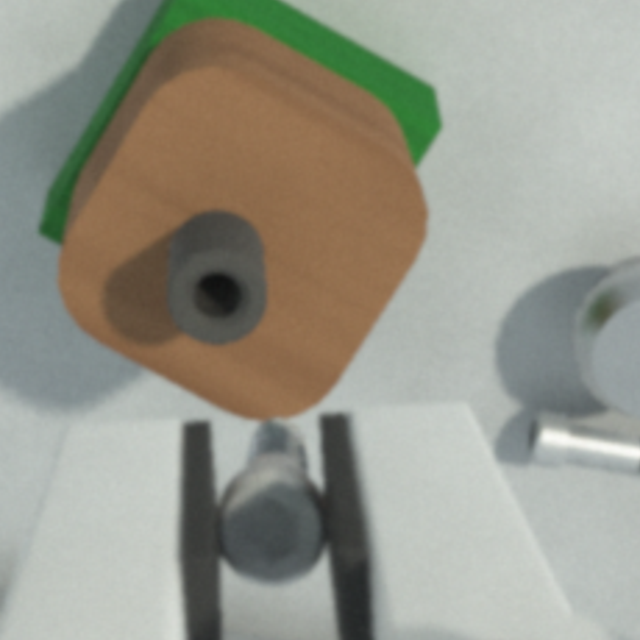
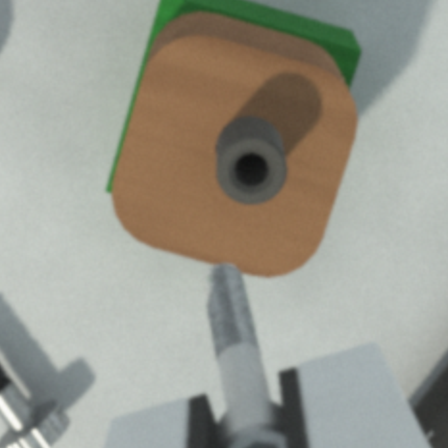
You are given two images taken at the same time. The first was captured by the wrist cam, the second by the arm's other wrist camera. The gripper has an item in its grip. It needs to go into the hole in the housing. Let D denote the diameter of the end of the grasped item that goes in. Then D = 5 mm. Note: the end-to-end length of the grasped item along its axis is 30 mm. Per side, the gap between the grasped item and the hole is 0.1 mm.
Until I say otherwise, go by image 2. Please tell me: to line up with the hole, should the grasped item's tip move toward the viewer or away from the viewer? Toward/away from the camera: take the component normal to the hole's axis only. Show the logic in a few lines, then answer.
Image 2: leading end at (222, 279), hole at (251, 171)
Image 1: leading end at (279, 446), hole at (217, 298)
Let g be the gap along the axis, d the offset away from image 2's camera, and s the offset to the right in image 2
s ≈ -4.7 mm
In image 2 it looks 12.5 mm out along the axis: 0.28 g + 0.96 d + 0.04 s = 12.5
In image 1 it looks 12.3 mm out along the axis: 0.38 g - 0.91 d - 0.18 s = 12.3
Solving: g = 36.4 mm, d = 2.6 mm
So: Toward

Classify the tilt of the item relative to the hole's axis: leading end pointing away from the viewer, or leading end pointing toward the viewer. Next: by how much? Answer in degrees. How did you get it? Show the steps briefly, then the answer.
If it were straight, the item would be seen about 21° from end-on
It's seen about 36° from end-on
Its back end leans 36 - 21 = 15° away from the viewer, so its leading end points toward the viewer
So: 15° toward

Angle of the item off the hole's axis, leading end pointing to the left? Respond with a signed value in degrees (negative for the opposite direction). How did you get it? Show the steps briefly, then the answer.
Leading end at (222, 279)
20 mm back along its center line: (246, 391)
If it were straight, that would be at (223, 350)
The difference has a component of 20.2 px to the right
At about 9.53 px/mm, that's 20.2 / 9.53 = 2.1 mm
Its back end leans asin(2.1 / 20) = 6° that way, so its leading end points to the left
So: 6

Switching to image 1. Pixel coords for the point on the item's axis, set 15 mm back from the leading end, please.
(275, 484)

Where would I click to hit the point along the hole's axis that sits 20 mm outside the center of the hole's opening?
(218, 380)

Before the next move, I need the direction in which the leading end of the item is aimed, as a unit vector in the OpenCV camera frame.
[0.08, 0.09, 0.99]

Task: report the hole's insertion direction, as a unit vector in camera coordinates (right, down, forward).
[0.02, -0.19, 0.98]

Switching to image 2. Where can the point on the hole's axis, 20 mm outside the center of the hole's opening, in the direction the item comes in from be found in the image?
(255, 213)

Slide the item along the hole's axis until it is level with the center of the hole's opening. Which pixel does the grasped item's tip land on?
(221, 189)

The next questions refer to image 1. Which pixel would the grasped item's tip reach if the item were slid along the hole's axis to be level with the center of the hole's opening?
(265, 284)

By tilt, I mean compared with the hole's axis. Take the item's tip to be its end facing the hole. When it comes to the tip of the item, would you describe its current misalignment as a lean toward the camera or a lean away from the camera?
Away

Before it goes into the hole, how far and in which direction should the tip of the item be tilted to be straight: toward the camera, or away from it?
16° toward the camera
